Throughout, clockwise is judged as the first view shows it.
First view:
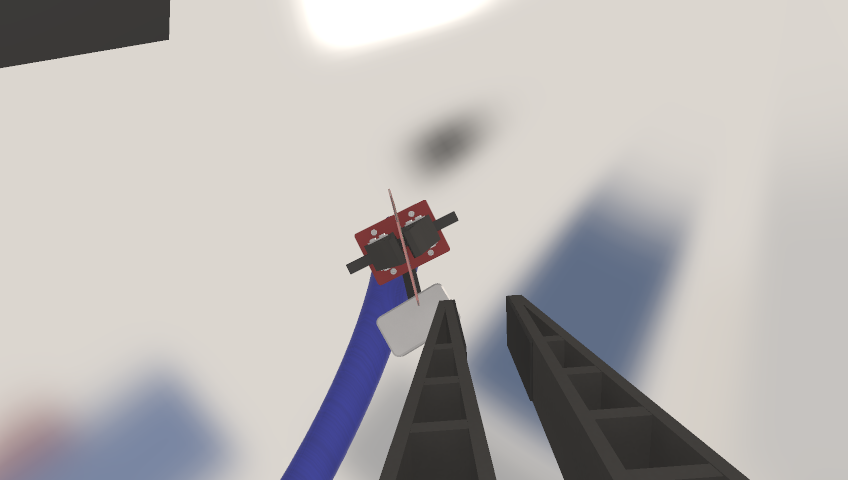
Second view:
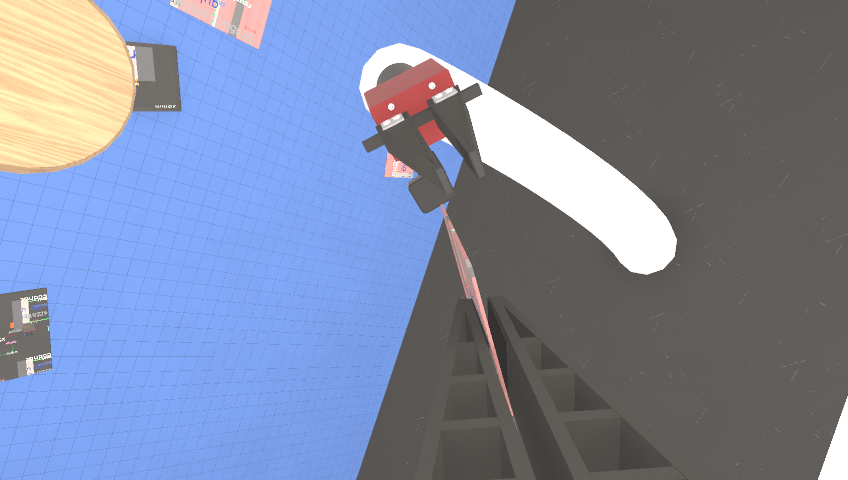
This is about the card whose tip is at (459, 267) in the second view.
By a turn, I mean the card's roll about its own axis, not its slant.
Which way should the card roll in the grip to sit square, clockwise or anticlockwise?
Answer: Anticlockwise
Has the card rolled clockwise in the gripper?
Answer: Yes
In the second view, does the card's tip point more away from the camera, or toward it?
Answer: Away
